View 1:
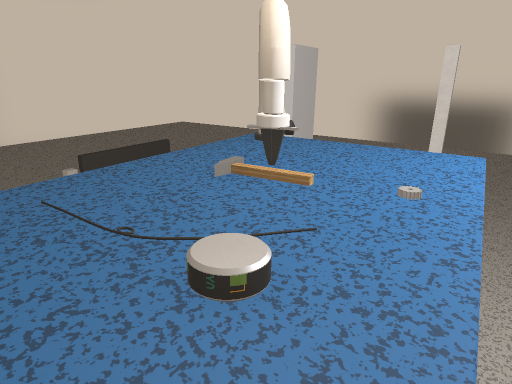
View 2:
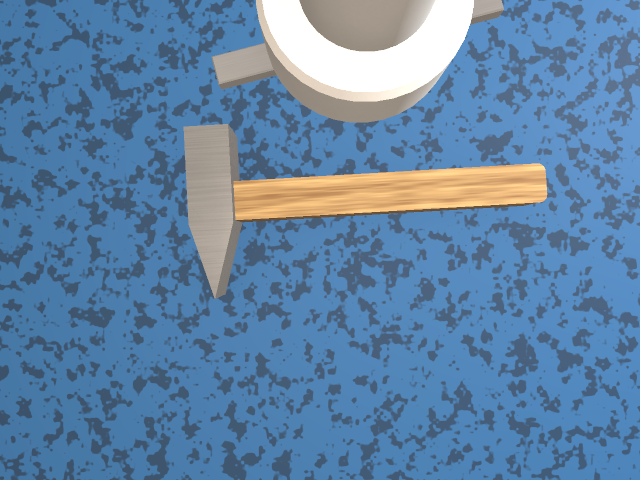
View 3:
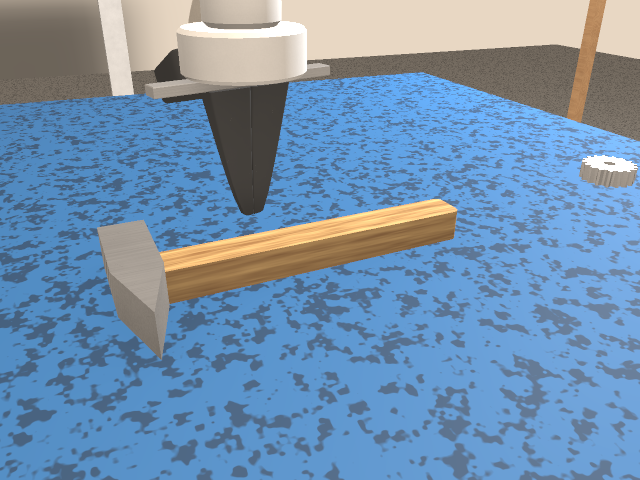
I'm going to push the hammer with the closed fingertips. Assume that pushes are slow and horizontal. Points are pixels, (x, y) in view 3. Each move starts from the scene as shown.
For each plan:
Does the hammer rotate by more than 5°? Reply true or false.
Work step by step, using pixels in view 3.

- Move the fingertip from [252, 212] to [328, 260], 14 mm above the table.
Center of mass: [157, 271]
Looking along the push, its line passes 76 mm left of the center of mass.
Pushing on the left turns it clockwise.
Answer: true

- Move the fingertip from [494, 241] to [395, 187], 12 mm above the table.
Center of mass: [157, 271]
Looking along the push, its line passes 179 mm right of the center of mass.
Pushing on the right turns it counterclockwise.
Answer: true
